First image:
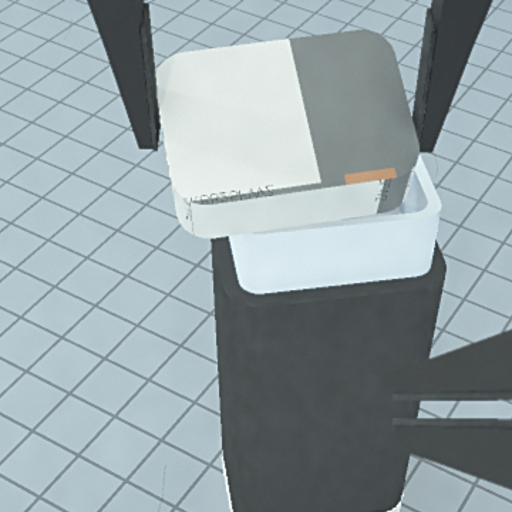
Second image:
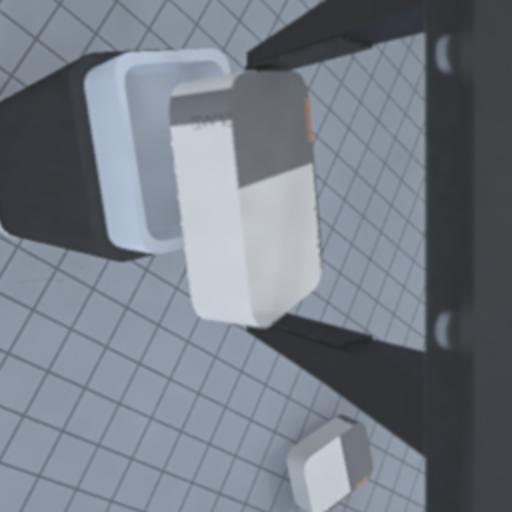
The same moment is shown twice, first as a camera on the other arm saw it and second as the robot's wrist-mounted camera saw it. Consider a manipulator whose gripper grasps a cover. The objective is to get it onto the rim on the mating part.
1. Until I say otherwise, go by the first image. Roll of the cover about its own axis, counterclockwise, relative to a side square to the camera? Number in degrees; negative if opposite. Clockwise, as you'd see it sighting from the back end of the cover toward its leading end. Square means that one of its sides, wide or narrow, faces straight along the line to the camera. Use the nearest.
13
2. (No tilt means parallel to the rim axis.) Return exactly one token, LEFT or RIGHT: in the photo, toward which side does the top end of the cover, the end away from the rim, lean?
RIGHT
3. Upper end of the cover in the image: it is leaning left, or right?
right
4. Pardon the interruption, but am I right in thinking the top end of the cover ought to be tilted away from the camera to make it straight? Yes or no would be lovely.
Yes
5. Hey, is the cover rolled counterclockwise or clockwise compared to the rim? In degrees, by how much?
counterclockwise, 1°
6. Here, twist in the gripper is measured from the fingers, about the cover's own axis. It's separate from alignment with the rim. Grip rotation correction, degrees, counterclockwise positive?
-10°
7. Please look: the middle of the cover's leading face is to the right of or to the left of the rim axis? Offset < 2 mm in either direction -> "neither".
left
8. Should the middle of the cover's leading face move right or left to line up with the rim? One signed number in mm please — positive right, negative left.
10.2
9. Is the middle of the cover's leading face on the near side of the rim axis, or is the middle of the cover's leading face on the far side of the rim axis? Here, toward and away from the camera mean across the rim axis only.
near side
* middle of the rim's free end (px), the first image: [330, 181]
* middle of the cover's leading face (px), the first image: [284, 153]
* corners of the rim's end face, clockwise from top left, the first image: [220, 148], [409, 131], [446, 215], [240, 236]
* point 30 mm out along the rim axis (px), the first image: [338, 56]
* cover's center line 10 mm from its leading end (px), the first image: [285, 125]
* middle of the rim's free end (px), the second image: [187, 148]
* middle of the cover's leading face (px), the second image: [225, 193]
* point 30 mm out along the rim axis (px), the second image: [273, 137]
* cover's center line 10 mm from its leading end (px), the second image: [266, 192]
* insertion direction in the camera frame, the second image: [-0.54, 0.00, 0.84]
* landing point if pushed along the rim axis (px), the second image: [201, 193]
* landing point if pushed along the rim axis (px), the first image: [283, 191]
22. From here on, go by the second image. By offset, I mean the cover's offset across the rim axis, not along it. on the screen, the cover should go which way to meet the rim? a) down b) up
b
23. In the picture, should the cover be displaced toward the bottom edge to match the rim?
No
